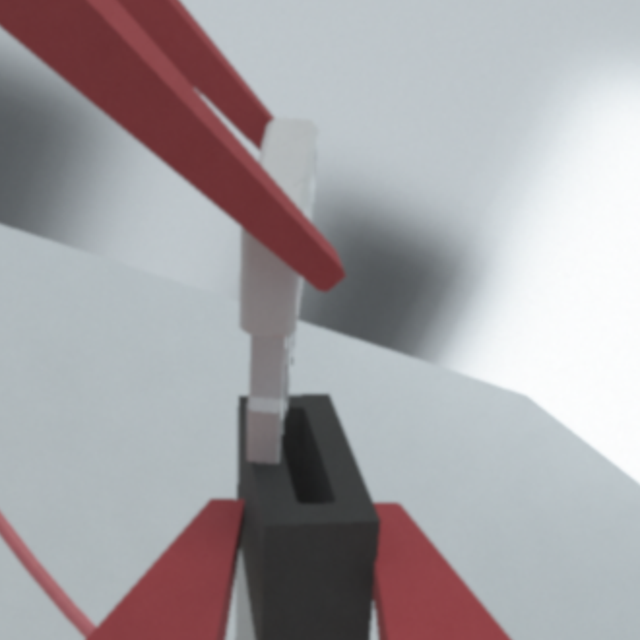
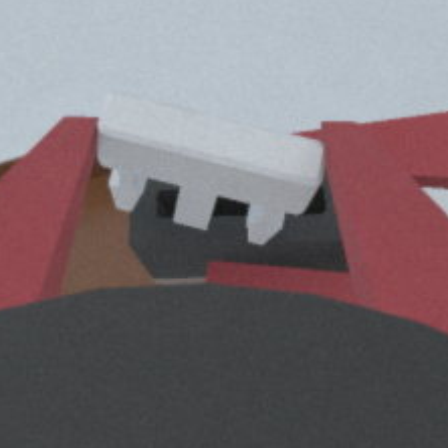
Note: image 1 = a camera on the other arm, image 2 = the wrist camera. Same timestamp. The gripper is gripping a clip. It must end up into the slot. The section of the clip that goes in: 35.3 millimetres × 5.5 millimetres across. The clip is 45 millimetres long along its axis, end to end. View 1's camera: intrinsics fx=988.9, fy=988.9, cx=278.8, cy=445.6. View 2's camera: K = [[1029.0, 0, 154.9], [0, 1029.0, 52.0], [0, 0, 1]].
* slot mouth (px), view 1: (301, 451)
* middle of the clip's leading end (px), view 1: (272, 404)
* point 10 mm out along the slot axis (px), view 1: (303, 398)
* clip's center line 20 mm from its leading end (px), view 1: (276, 309)
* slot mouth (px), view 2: (239, 201)
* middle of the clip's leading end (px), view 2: (192, 214)
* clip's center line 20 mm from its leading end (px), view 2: (200, 183)
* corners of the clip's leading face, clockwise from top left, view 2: (122, 183), (269, 220), (264, 245), (115, 207)
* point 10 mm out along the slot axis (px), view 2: (234, 185)
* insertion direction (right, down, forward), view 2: [0.18, 0.45, 0.87]
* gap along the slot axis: 4.6 mm
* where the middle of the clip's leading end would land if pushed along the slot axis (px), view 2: (195, 221)
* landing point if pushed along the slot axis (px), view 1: (271, 427)
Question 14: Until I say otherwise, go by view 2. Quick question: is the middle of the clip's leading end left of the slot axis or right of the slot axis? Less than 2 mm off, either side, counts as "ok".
left
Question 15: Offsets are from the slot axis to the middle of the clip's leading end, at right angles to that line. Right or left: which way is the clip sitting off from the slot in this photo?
left
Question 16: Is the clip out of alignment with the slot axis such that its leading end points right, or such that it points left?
left
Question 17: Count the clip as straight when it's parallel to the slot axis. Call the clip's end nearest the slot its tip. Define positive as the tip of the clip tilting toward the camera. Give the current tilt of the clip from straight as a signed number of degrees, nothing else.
-6
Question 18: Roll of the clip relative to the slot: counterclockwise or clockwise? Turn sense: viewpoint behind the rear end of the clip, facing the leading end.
clockwise
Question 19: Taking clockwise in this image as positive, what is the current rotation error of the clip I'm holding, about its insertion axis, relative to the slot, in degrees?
+12°
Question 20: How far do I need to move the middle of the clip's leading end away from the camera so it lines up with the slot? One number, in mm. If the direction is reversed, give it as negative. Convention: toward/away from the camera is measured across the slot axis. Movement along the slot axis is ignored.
0.3
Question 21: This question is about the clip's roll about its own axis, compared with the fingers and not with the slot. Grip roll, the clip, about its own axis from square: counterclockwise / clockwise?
clockwise
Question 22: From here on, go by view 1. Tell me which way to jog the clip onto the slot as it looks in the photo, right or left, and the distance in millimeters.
Right, 5.4 millimeters
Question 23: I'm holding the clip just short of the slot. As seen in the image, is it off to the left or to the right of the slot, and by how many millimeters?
To the left, 5.4 mm
